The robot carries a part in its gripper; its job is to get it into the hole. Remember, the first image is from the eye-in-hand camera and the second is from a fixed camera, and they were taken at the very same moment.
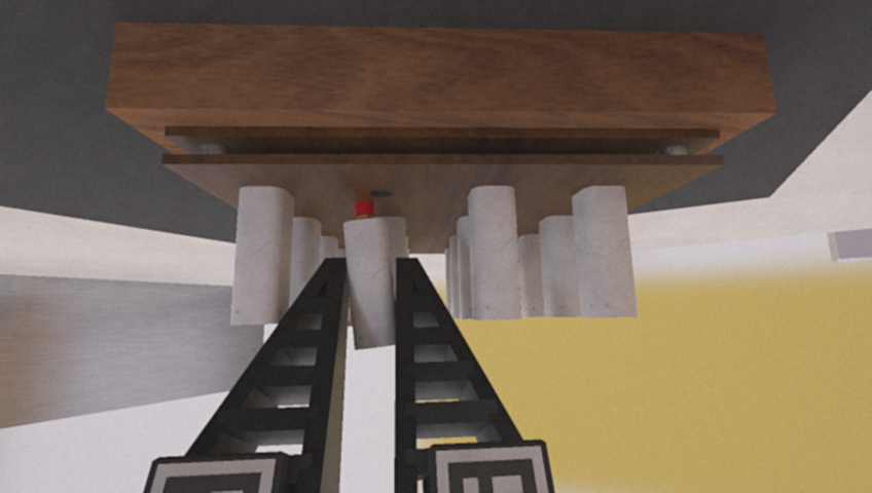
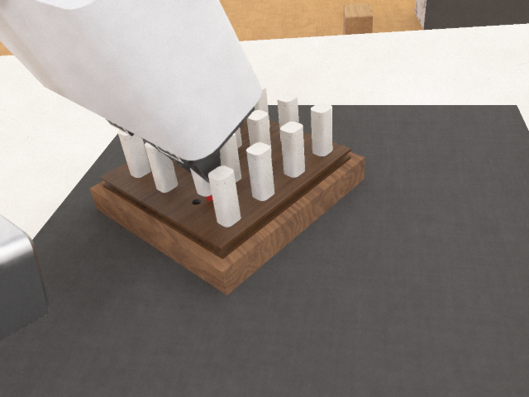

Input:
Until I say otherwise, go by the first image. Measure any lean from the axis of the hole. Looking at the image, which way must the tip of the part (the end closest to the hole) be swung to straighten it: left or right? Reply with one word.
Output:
right
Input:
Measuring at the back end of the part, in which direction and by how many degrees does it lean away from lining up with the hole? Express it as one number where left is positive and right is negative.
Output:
-6°
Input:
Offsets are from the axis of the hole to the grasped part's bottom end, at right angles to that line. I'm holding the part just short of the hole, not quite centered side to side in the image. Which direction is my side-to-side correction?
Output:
Rightward.
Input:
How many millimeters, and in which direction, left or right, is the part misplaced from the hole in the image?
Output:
4 mm, left
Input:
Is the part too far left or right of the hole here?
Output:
left
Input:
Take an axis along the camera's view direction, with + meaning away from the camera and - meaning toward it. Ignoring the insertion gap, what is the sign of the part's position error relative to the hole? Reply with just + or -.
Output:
+
